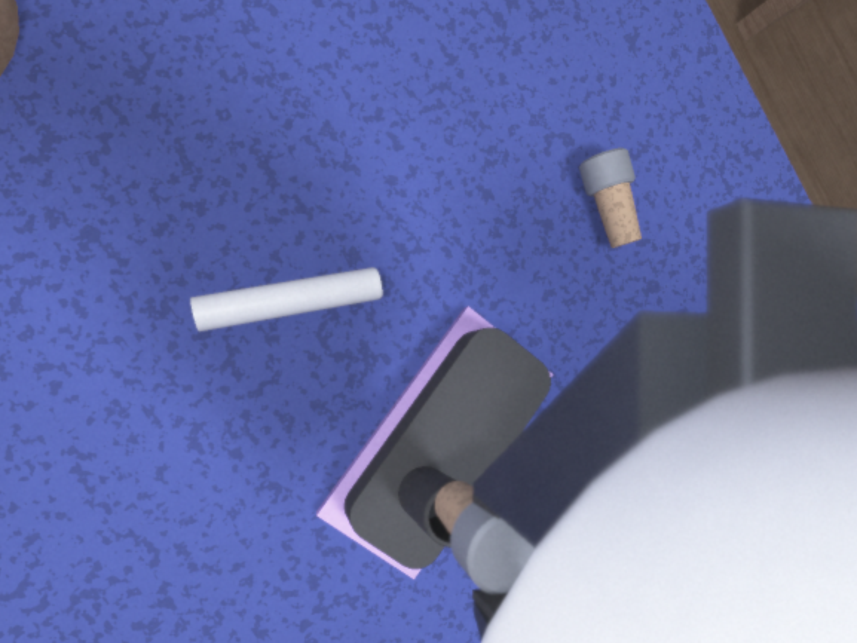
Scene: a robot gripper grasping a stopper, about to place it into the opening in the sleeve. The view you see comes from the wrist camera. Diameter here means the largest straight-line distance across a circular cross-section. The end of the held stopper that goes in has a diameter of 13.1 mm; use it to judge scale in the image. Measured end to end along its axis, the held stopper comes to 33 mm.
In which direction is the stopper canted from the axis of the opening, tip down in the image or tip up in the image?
Up
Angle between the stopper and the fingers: 11°
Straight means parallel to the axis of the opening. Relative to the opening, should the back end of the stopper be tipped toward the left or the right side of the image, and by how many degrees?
Toward the left side, 5 degrees
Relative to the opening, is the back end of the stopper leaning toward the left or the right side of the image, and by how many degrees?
Toward the right side, 5 degrees
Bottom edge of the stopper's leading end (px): (454, 523)
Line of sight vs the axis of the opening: 19°
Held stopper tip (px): (456, 502)
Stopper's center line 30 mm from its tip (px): (504, 550)
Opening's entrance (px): (455, 516)
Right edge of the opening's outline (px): (480, 514)
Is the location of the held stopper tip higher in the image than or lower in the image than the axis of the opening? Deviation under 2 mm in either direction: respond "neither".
Higher
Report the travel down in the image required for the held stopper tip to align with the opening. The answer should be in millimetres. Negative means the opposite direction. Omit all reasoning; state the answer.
4.1
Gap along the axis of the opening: 2.5 mm
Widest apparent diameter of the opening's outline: 55 px
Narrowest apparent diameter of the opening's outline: 51 px
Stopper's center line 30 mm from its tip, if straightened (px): (493, 528)
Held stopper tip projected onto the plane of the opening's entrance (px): (453, 500)
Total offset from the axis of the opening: 4.1 mm
